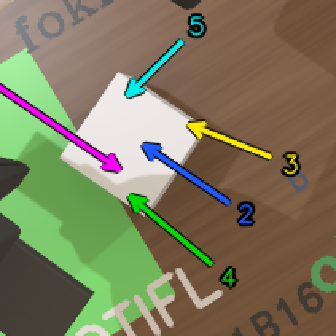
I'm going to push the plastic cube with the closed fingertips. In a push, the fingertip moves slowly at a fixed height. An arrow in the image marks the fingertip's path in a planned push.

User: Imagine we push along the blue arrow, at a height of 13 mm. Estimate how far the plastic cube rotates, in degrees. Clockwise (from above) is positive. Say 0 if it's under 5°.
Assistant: 0
